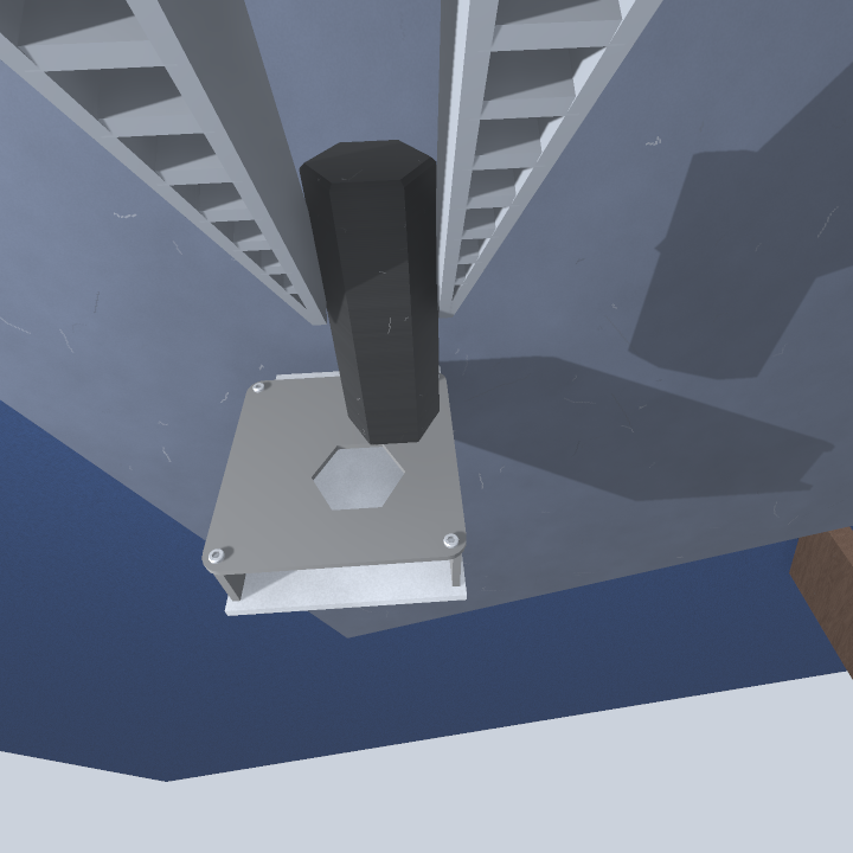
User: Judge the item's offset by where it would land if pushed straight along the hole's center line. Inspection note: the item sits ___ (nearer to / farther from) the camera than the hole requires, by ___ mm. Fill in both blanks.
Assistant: Farther from, 1.0 mm
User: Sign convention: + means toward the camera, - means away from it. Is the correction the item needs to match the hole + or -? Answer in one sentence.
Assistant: The correction is +.
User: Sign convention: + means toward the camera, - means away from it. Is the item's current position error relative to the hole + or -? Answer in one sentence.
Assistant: The error is -.
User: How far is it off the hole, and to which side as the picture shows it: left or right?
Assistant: 16.2 mm to the right
